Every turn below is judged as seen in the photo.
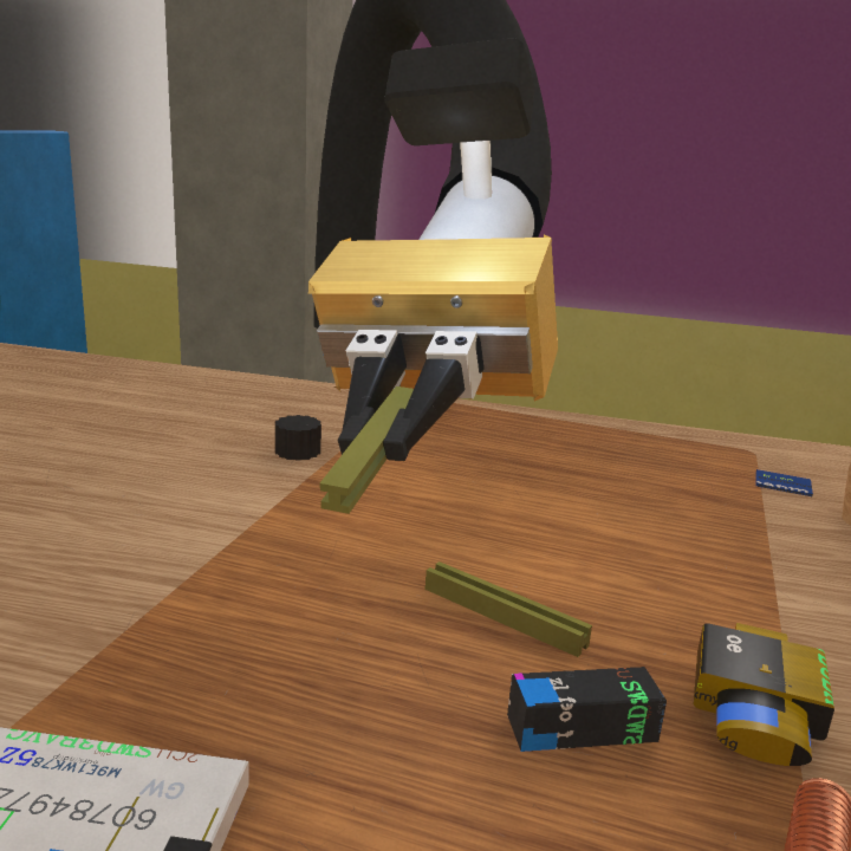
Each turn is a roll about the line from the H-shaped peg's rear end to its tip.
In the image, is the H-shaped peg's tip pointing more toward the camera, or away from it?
Toward
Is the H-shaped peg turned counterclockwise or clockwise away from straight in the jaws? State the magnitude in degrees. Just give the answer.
Clockwise, 6°
